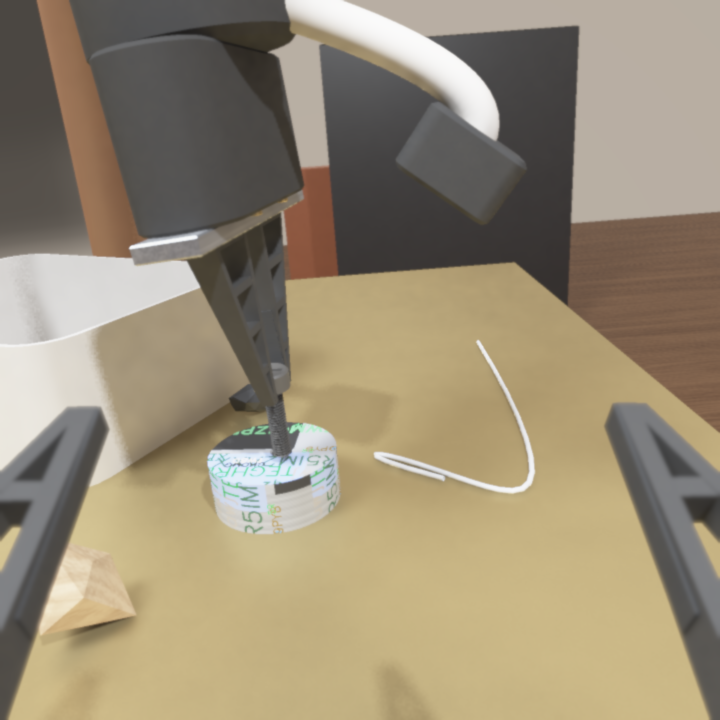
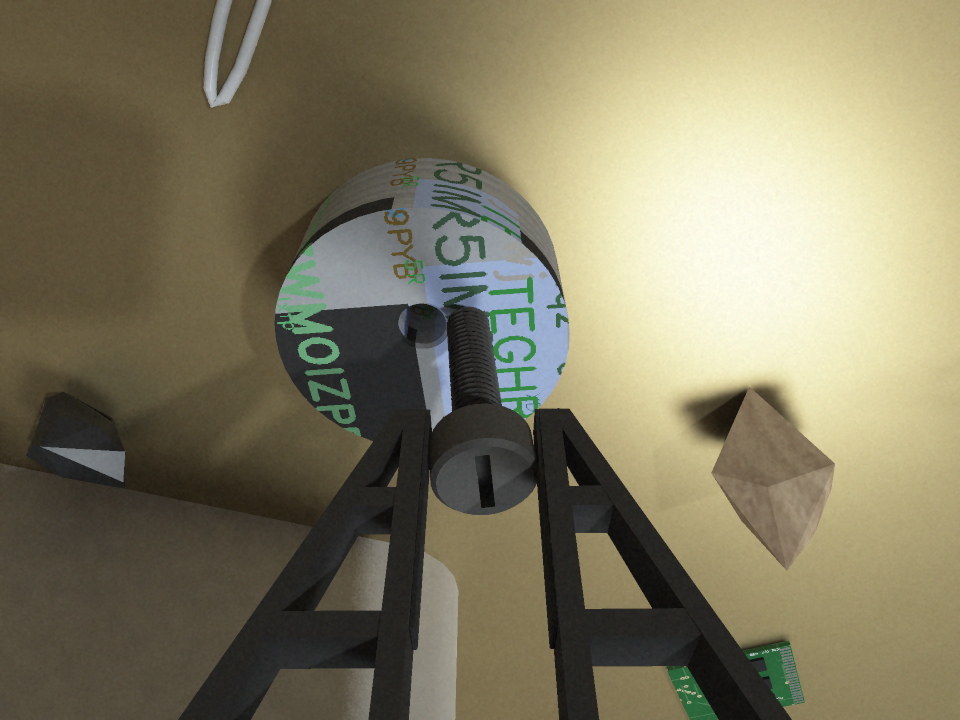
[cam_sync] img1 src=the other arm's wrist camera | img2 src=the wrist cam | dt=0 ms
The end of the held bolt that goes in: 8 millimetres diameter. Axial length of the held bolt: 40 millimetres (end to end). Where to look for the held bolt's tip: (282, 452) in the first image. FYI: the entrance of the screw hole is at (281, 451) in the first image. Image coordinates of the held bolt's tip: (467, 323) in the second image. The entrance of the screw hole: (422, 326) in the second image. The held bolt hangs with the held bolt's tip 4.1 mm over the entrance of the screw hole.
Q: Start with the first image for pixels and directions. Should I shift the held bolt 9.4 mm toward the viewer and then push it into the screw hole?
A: No. That move goes the wrong way. Swing the held bolt's tail end 4° away from the viewer, pivoting on its leading end. Move the held bolt 9.4 mm away from the viewer. Then push it straight in.
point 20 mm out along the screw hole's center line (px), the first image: (276, 410)
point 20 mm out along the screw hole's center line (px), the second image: (414, 392)
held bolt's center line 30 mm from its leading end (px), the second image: (480, 434)
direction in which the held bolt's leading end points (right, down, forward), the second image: [-0.08, -0.60, 0.80]
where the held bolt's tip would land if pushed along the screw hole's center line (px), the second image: (467, 311)
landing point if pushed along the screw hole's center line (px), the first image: (283, 461)
